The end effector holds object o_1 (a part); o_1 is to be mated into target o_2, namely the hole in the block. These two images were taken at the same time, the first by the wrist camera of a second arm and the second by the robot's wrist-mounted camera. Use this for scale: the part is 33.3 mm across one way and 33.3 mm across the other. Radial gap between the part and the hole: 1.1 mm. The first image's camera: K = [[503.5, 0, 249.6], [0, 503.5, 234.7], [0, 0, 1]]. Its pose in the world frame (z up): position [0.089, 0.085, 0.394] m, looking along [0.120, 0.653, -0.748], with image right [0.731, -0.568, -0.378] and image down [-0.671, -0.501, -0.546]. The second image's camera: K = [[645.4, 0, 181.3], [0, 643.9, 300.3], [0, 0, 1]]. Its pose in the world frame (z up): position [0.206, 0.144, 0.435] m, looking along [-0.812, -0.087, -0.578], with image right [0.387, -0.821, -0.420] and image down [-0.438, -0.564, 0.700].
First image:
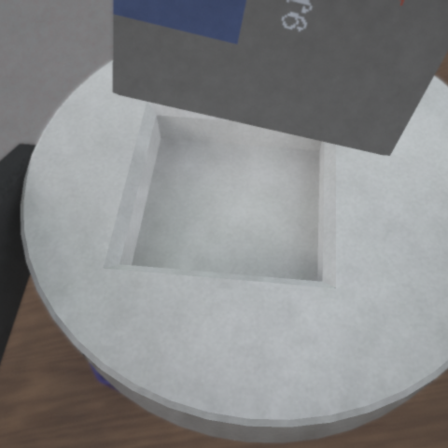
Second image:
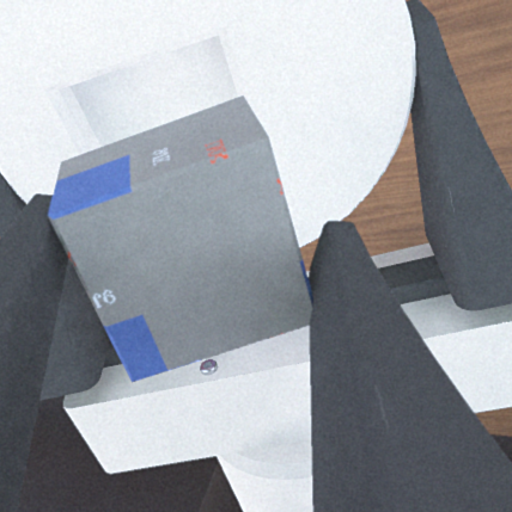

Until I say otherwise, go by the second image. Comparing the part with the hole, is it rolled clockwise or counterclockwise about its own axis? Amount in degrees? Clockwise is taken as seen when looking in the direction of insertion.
clockwise, 1°
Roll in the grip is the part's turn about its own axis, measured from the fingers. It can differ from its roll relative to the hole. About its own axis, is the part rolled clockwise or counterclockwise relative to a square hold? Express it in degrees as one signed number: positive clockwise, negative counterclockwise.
-23
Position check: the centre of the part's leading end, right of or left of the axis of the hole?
right
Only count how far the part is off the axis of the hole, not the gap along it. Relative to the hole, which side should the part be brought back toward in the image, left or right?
Left
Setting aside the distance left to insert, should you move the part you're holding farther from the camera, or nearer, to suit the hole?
Farther
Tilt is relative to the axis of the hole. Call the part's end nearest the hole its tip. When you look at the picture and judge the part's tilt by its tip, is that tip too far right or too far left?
The tip is too far left.
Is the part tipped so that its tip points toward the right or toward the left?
Its tip points toward the left.
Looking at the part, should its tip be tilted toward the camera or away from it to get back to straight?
toward
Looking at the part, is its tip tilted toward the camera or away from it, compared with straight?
away
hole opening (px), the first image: [231, 183]
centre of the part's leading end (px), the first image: [263, 56]
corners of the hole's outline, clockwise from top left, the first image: [154, 108], [326, 121], [324, 276], [117, 258]
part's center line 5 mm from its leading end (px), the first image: [272, 22]
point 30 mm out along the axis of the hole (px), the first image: [227, 53]
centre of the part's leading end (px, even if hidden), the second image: [181, 211]
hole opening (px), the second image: [166, 140]
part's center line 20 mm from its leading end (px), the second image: [191, 262]
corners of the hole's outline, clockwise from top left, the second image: [56, 94], [218, 39], [264, 182], [124, 221]
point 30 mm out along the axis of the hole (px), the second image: [159, 226]
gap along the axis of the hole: 28.8 mm
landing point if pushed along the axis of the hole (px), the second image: [185, 130]
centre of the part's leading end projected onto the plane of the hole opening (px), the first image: [257, 181]
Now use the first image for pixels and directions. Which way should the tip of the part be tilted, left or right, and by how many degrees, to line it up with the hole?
Right, 11 degrees
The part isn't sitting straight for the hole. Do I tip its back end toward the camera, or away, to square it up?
Toward
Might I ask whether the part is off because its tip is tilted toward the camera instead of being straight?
Yes
